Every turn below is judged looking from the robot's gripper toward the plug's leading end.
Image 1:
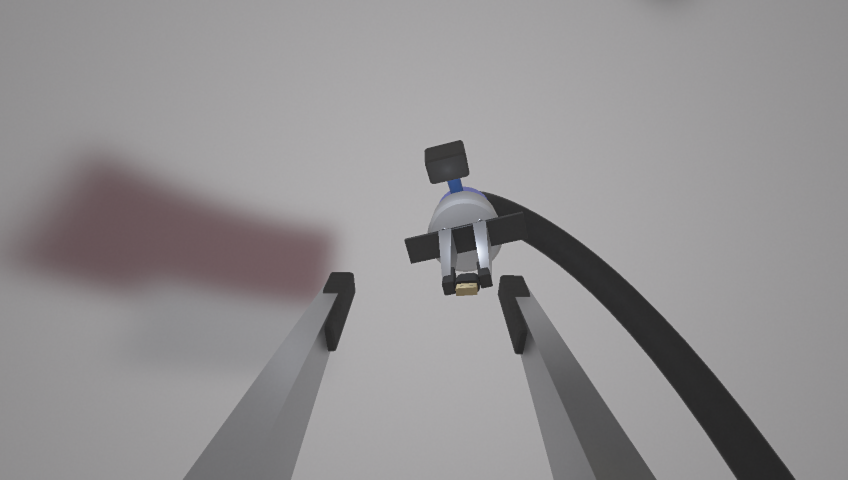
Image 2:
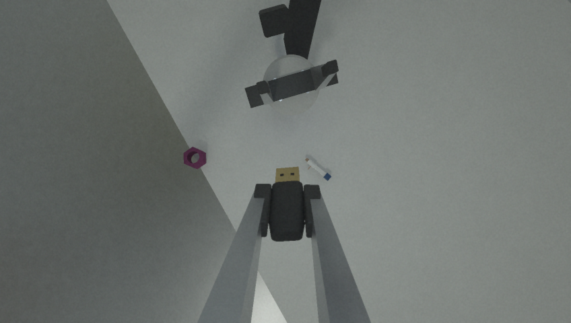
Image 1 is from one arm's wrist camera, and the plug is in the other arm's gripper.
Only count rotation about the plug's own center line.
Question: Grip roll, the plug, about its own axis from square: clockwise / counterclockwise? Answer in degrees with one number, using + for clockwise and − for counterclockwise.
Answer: -8

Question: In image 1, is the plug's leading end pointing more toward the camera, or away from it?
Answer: Toward
